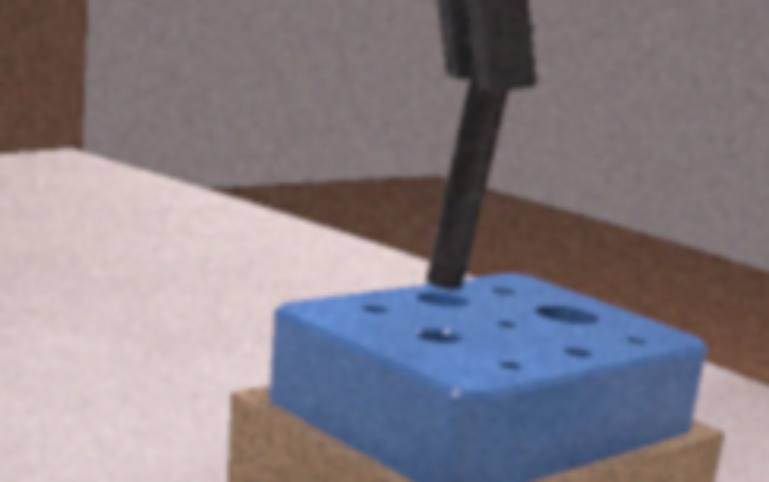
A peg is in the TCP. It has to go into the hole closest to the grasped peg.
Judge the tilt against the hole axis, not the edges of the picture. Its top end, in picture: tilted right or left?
right

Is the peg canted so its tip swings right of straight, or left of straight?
Left

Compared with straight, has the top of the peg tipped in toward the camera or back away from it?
It has tipped 6 degrees in toward the camera.

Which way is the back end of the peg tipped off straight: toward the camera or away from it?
The back end is tipped toward the camera.

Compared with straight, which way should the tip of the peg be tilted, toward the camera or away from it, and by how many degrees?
Toward the camera, 6°
